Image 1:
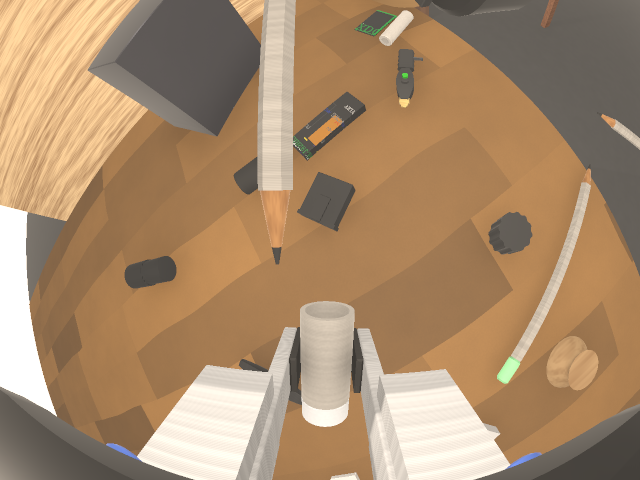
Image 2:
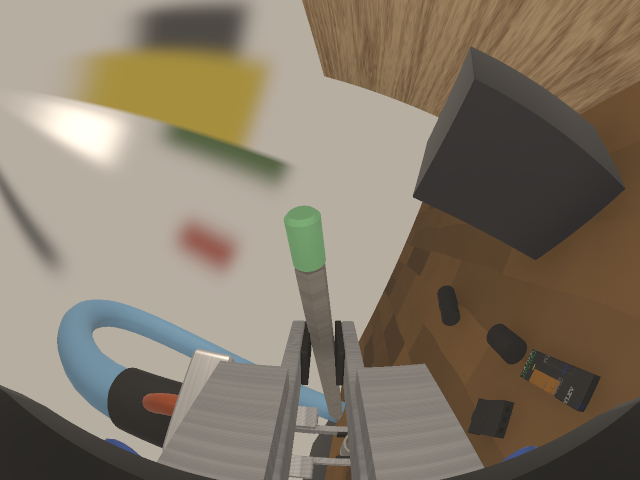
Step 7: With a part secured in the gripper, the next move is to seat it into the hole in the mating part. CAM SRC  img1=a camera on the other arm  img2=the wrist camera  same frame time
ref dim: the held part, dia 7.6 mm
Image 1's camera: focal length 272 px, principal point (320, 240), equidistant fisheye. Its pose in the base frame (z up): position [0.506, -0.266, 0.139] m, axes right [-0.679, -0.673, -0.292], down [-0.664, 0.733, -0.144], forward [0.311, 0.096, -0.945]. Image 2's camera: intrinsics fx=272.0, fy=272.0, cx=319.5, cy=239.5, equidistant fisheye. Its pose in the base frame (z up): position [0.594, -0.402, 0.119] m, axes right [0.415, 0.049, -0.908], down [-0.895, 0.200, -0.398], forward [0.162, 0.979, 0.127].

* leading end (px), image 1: (277, 264)
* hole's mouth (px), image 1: (327, 310)
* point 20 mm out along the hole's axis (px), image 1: (328, 238)
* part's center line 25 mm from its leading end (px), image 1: (274, 148)
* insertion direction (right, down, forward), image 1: [-0.01, 0.99, 0.11]
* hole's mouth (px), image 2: (355, 442)
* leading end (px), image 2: (337, 420)
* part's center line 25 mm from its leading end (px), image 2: (334, 407)
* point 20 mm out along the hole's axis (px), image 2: (360, 436)
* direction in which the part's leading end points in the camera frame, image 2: [0.10, 0.81, 0.58]
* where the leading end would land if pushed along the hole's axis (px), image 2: (335, 426)
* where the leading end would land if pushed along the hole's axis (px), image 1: (279, 327)
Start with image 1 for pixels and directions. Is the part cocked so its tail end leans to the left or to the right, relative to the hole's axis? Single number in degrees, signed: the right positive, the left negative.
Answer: -1
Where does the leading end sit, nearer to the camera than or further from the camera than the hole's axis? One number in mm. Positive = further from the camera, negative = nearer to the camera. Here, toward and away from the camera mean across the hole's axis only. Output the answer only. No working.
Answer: -12
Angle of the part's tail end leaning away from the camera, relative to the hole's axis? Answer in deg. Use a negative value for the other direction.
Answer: -6
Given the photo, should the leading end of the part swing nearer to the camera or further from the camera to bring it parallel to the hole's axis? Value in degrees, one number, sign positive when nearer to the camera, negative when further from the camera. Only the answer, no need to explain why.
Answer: 6
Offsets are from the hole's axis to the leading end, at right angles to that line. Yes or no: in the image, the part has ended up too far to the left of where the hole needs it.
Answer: Yes
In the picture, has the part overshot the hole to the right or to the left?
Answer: It has overshot to the left.
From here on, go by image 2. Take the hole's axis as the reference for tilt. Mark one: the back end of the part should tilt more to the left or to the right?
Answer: right
